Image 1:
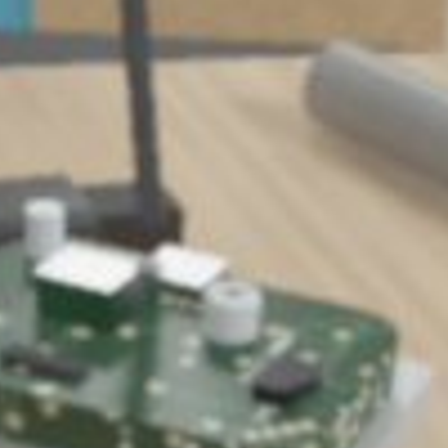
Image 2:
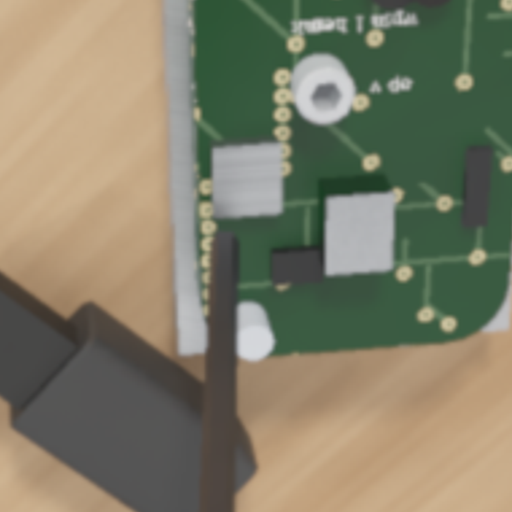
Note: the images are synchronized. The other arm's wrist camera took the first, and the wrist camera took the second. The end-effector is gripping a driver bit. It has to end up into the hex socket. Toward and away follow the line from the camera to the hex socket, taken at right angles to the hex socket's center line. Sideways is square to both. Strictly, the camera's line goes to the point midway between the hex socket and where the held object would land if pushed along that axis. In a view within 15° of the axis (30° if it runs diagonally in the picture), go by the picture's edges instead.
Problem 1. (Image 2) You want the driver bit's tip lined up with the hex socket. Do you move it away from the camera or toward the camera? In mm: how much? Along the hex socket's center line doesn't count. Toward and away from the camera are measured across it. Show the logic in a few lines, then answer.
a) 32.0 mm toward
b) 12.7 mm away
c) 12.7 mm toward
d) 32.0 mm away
Image 2: tip at [224, 240], hex socket at [326, 97]
Image 1: tip at [152, 226], hex socket at [232, 291]
Let g be the gap along the axis, d the offset away from image 2's camera, and s the offset to the right in image 2
s ≈ -18.0 mm
In image 2 it looks 9.9 mm out along the axis: 0.38 g + 0.92 d + 0.11 s = 9.9
In image 1 it looks 8.5 mm out along the axis: 0.9 g + 0.03 d - 0.43 s = 8.5
Solving: g = 0.4 mm, d = 12.7 mm
Answer: c

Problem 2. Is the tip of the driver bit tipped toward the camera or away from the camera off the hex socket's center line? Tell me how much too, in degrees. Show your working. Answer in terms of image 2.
Tip at [224, 240]
30 mm back along its center line: [220, 395]
If it were straight, that would be at [256, 353]
The difference has a component of 30.4 px away from the camera
At about 7.69 px/mm, that's 30.4 / 7.69 = 4.0 mm
Its tail end leans asin(4.0 / 30) = 8° that way, so its tip points toward the camera
Answer: toward, 8°

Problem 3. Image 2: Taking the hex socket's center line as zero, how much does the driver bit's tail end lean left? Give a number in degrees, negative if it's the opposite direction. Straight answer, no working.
11

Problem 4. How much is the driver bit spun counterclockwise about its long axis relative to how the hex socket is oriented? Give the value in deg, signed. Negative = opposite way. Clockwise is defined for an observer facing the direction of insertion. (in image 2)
-1

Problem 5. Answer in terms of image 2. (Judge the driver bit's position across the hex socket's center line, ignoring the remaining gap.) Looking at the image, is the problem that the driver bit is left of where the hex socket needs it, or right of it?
It's left of it.

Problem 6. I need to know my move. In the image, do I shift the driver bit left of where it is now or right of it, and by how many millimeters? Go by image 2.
Right of it, 18.0 mm
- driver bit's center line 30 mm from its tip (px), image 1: [134, 6]
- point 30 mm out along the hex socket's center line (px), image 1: [244, 68]
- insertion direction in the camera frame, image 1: [-0.09, 0.89, 0.44]
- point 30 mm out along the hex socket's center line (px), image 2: [375, 192]
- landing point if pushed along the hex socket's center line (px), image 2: [224, 238]
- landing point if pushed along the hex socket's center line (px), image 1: [152, 229]

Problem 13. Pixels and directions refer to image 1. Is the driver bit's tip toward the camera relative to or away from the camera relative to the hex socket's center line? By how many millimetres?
away, 19.1 mm

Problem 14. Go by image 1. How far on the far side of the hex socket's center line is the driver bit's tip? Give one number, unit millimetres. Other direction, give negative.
19.1
